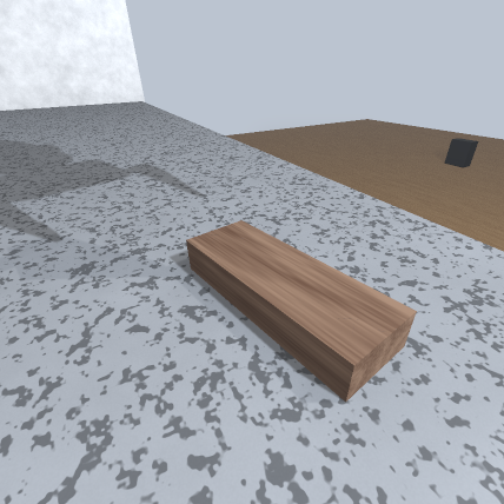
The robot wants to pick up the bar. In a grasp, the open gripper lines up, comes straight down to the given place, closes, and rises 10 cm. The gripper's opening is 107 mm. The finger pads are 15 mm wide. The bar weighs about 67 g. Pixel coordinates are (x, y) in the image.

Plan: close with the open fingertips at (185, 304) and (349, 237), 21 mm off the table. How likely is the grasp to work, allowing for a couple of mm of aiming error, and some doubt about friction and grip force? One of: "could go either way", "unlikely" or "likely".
could go either way
